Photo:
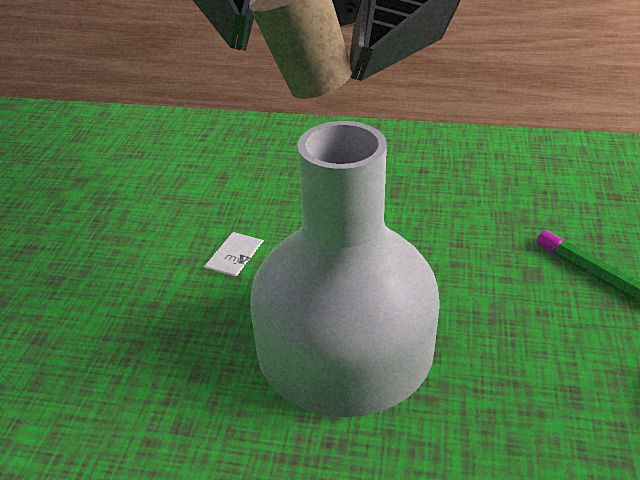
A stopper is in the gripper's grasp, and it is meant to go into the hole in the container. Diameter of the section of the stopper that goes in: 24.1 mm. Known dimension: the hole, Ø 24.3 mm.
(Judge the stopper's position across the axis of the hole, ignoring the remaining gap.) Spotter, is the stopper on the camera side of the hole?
No
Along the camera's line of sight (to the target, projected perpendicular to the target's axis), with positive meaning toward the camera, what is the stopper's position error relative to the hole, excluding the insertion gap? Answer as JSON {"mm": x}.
{"mm": -18.3}
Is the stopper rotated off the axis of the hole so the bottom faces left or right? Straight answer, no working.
right
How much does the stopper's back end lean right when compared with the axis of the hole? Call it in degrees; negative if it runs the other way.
-18
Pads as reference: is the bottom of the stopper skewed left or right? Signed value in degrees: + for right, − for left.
+34
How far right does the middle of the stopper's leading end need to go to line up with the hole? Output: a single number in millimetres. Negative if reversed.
+6.4
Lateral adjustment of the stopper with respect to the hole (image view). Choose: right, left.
Right
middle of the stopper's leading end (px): (321, 80)
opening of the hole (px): (342, 143)
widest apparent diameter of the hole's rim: 73 px
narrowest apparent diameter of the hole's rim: 39 px
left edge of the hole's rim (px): (305, 144)
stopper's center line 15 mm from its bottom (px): (305, 40)
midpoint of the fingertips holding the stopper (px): (300, 48)
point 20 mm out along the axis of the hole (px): (341, 88)
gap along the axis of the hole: 13.7 mm
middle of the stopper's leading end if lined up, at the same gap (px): (341, 106)
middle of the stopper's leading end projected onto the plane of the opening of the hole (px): (322, 116)
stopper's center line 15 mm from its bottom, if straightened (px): (320, 38)
